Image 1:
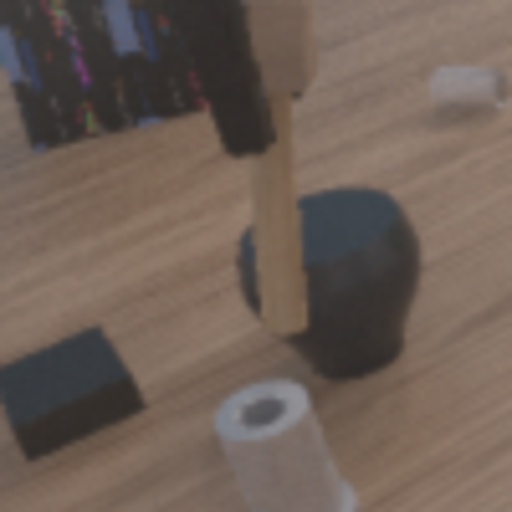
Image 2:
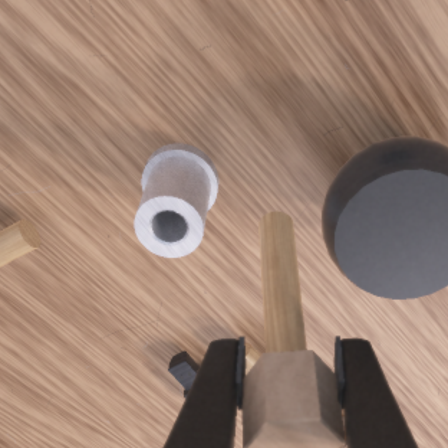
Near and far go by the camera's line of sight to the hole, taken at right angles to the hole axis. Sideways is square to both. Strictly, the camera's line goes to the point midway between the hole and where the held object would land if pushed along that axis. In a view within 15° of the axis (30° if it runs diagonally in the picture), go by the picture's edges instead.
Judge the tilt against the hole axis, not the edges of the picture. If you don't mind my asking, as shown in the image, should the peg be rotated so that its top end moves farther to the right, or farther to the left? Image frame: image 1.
Its top end should move 11° farther to the left.
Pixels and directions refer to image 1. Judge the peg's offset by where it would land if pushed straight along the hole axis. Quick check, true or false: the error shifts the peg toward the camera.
False
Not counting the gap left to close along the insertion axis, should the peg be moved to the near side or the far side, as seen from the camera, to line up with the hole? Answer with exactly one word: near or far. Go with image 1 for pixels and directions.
near
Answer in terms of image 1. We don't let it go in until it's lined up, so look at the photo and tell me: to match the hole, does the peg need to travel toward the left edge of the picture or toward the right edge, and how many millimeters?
Toward the left edge, 10.8 mm
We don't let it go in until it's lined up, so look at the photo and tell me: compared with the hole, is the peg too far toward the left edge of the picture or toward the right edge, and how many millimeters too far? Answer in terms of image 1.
Toward the right edge, 10.8 mm
